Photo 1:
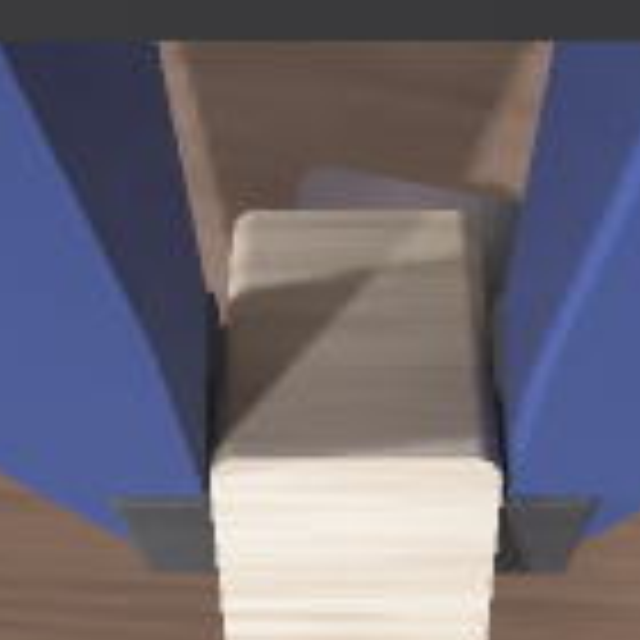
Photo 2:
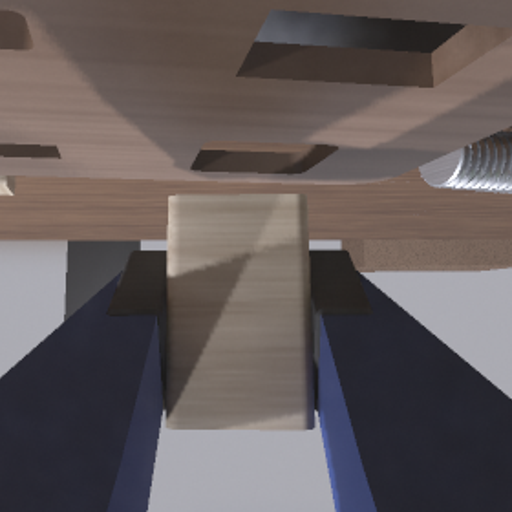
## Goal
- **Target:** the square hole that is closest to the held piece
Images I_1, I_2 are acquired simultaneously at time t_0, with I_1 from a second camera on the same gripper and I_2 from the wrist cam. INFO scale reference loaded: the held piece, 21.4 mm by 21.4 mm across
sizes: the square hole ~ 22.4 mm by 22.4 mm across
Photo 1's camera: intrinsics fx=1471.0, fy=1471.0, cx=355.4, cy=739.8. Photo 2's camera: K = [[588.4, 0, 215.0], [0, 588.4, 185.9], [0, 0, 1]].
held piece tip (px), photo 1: (355, 316)
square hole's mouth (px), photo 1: (396, 289)
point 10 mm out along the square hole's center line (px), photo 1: (398, 350)
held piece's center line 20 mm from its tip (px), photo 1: (355, 456)
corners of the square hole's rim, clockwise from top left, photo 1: (303, 161), (540, 207), (477, 400), (264, 364)
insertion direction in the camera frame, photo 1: [0.00, -0.77, 0.64]
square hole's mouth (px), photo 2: (259, 159)
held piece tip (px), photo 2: (237, 205)
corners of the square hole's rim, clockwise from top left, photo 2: (205, 140), (344, 145), (301, 174), (188, 171)
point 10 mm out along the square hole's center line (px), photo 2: (260, 216)
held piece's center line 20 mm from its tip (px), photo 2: (238, 327)
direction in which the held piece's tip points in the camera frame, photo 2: [0.00, -0.98, 0.19]
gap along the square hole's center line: 8.6 mm
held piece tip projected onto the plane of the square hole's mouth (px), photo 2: (236, 156)
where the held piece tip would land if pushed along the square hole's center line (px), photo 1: (355, 264)

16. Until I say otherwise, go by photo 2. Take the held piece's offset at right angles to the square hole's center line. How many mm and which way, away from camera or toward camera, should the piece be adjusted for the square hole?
2.8 mm away from the camera.

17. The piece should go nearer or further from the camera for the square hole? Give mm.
Further, 2.8 mm.

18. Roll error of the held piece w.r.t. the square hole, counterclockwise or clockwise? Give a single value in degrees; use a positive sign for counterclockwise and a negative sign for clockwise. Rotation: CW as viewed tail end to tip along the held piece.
12

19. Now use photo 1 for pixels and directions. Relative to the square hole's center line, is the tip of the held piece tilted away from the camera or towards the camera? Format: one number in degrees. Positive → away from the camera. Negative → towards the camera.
0
